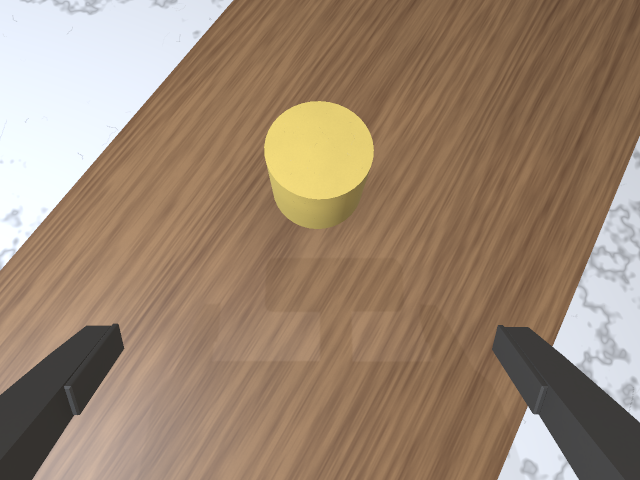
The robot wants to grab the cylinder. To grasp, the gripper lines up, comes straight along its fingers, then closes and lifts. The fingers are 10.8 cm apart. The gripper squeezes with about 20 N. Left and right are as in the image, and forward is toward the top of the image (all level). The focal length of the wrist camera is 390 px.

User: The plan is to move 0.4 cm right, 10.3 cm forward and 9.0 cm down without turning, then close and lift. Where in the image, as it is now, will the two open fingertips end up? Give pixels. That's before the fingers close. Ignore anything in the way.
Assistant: [224, 160] and [409, 163]

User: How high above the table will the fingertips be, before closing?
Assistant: 4.7 cm

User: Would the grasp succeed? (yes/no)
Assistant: yes

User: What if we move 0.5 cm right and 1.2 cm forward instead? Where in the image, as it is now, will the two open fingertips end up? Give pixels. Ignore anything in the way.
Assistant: [144, 295] and [505, 297]

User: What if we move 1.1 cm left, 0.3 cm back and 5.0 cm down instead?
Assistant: [150, 349] and [414, 350]
